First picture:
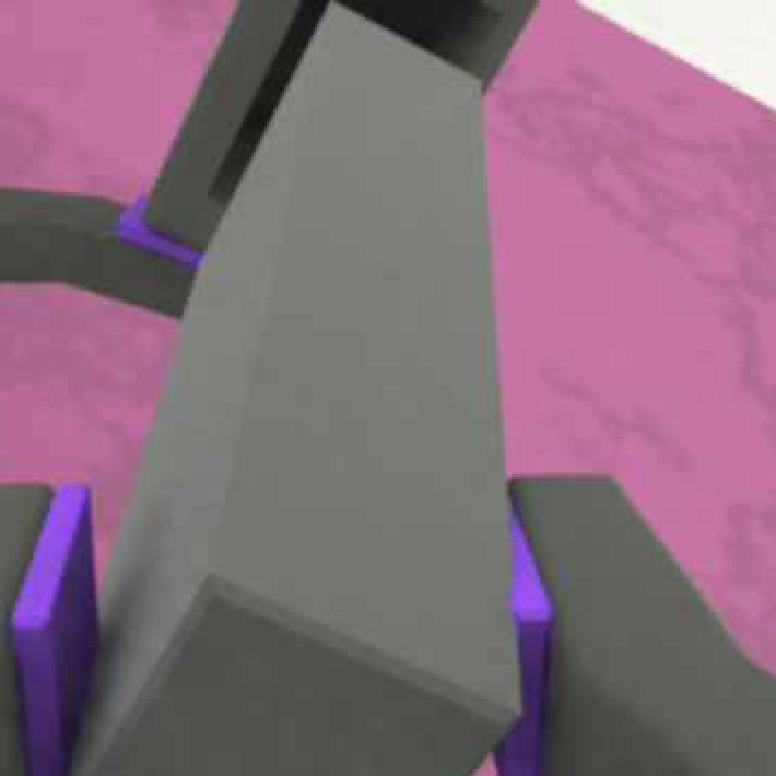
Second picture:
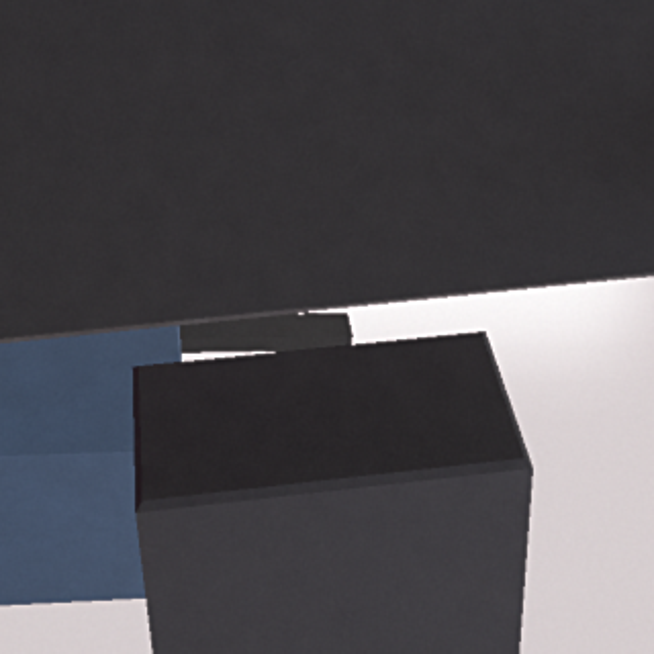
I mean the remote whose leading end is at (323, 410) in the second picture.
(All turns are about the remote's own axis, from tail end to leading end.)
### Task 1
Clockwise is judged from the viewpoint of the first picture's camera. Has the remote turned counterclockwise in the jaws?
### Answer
No
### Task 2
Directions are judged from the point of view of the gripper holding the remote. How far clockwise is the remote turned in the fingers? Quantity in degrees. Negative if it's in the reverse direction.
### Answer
27
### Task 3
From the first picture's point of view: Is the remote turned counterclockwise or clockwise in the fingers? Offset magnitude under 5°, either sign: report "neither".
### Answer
Clockwise
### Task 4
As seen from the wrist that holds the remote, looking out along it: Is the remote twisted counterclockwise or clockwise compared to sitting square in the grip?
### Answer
Clockwise
